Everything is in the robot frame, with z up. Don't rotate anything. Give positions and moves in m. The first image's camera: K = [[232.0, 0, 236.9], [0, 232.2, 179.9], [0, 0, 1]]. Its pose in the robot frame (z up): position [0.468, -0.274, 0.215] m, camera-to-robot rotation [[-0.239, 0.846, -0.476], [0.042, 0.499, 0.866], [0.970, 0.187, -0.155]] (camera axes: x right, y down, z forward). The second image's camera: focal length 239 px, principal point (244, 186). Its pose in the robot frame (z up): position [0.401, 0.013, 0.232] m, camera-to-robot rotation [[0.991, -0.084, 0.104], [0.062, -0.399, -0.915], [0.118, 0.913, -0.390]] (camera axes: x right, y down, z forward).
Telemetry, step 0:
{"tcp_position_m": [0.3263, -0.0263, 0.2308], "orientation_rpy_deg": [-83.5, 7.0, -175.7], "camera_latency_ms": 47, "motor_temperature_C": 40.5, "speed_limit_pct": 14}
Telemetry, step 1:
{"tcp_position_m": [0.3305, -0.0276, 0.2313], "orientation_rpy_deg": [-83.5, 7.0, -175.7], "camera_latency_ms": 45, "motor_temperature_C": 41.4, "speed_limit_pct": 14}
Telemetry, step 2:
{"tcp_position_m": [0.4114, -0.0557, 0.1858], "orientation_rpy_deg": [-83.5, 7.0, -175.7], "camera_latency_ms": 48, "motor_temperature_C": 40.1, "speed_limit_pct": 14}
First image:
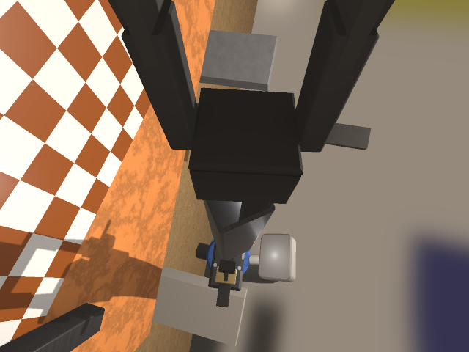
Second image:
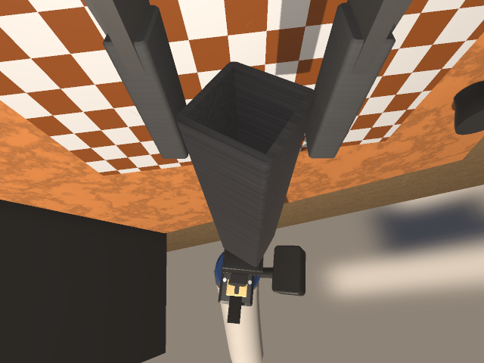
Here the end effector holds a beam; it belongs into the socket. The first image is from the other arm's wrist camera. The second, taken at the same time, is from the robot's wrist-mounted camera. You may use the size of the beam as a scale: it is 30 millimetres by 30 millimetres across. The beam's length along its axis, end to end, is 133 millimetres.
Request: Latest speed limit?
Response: 14%
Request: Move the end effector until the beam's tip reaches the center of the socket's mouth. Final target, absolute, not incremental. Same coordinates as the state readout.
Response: [0.4088, -0.0796, 0.1889]
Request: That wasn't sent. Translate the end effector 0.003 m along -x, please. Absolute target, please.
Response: [0.4084, -0.0557, 0.1858]
